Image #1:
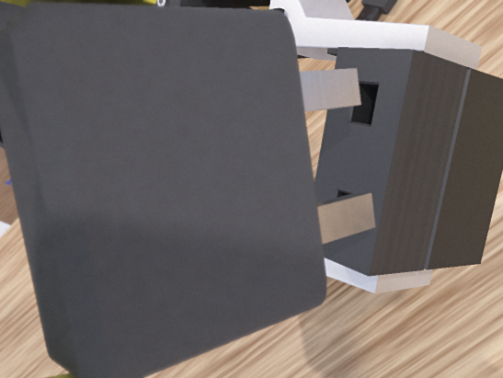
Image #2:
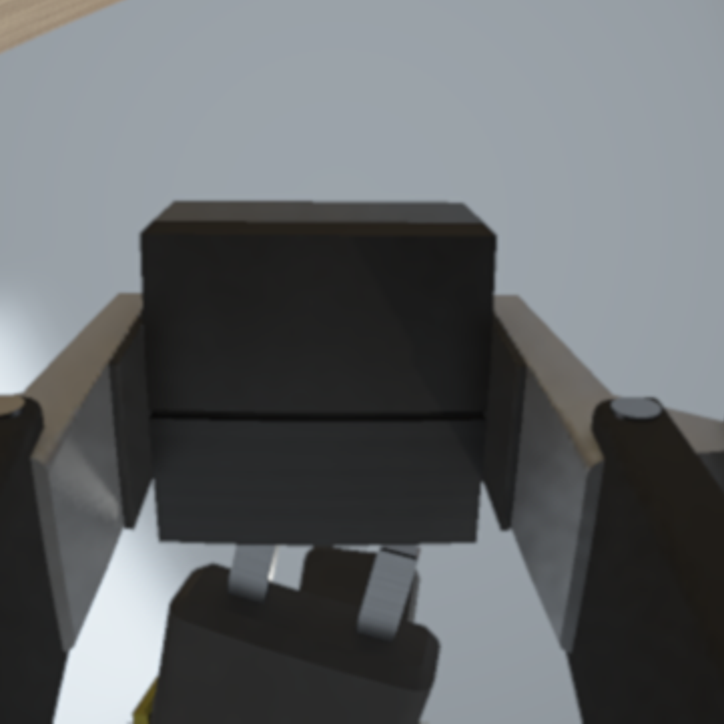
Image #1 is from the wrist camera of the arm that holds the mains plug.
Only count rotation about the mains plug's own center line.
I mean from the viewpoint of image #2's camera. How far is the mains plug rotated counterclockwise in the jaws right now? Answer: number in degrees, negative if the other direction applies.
1
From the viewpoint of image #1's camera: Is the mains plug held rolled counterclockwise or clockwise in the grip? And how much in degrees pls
Clockwise, 1°
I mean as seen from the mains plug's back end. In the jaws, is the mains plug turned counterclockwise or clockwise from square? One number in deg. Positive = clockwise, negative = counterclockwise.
1
